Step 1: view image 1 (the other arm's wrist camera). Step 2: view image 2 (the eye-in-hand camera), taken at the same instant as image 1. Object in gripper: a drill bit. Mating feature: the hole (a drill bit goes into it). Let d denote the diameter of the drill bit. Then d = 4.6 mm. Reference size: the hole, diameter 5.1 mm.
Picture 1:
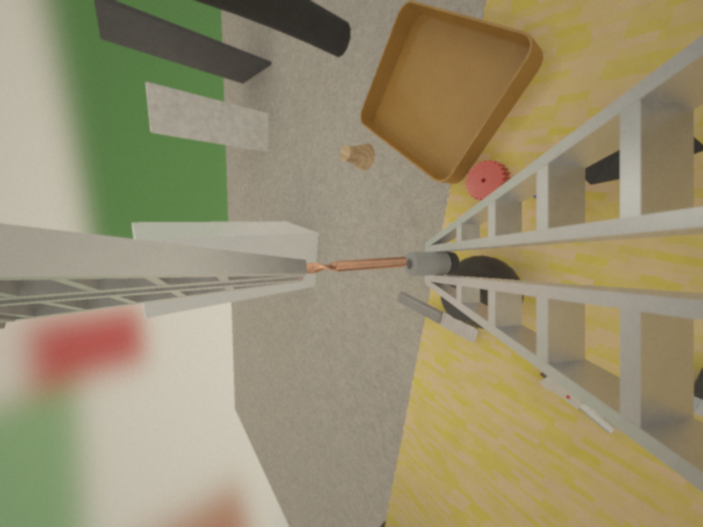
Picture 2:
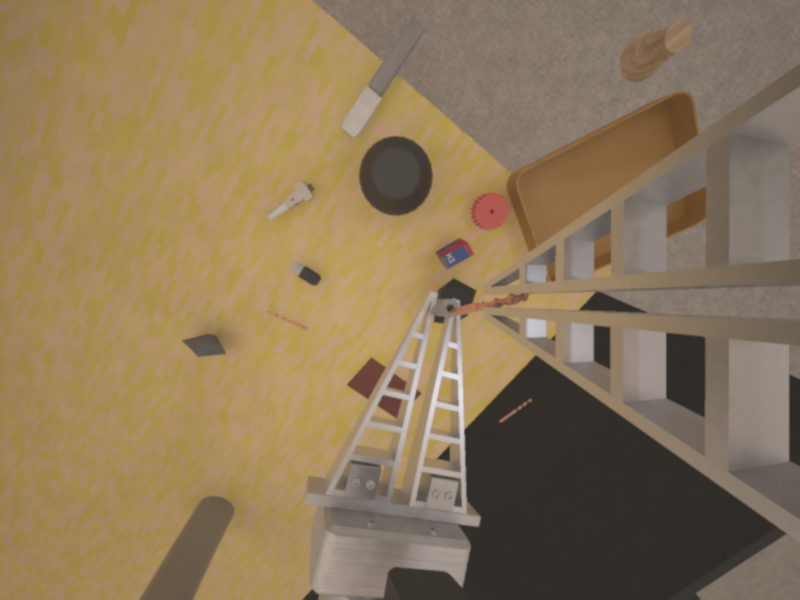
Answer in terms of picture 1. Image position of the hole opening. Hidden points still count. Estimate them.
(409, 263)
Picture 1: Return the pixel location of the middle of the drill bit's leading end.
(405, 261)
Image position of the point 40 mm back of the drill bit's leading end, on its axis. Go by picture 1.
(313, 267)
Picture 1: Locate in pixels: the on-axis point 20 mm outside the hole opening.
(368, 264)
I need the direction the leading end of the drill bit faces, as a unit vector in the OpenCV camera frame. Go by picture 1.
[0.98, -0.07, 0.20]
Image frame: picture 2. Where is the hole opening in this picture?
(450, 308)
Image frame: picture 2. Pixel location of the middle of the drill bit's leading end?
(453, 312)
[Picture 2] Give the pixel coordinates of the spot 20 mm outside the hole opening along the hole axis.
(465, 309)
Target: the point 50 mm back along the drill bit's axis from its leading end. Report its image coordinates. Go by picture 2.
(498, 302)
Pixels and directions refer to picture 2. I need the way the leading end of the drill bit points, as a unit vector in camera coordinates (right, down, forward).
[-0.20, 0.13, 0.97]
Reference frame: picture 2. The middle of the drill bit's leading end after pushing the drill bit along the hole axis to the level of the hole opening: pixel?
(451, 312)
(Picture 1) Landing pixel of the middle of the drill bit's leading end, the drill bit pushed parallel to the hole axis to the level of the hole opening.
(412, 261)
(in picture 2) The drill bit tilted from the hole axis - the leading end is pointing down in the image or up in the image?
Down
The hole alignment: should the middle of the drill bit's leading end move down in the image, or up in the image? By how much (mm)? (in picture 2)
Up, 2.4 mm
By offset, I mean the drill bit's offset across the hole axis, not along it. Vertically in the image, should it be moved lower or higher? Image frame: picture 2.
Higher
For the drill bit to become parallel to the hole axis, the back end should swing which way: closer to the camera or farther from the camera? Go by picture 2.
Farther
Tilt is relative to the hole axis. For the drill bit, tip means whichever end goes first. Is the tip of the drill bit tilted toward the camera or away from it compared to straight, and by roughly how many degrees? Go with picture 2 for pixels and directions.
Away from the camera, 1.7°
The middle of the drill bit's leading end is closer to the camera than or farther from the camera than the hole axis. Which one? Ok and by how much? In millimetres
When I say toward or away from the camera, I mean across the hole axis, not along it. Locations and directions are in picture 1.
Closer, 2.3 mm
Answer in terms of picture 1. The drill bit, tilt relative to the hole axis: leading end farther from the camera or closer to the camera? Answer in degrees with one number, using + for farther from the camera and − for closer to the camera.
-6.7
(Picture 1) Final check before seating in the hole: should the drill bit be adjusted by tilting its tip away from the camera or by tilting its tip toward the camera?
It should be adjusted by tilting its tip 6.7° away from the camera.
